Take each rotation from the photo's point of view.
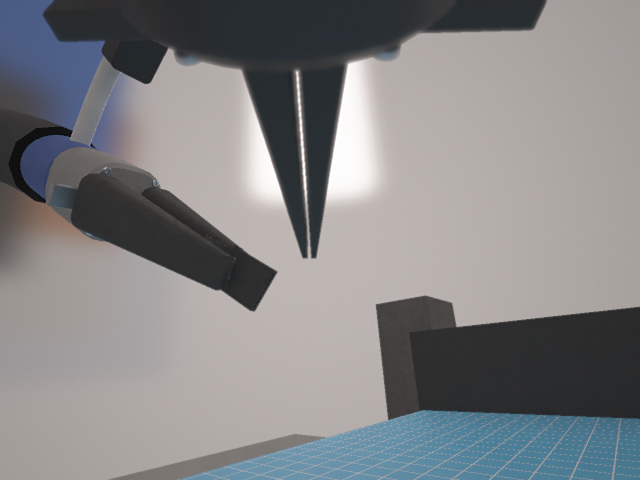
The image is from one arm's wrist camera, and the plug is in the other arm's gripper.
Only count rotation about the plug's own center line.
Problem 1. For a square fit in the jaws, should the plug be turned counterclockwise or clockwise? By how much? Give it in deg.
15 deg counterclockwise
